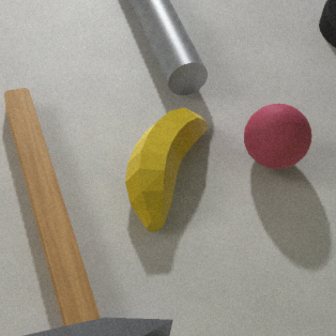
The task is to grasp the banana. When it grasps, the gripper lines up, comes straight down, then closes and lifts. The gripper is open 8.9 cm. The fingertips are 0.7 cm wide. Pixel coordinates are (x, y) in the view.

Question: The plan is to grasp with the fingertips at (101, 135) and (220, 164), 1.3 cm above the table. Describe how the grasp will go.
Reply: It's held firmly, and lifts cleanly.
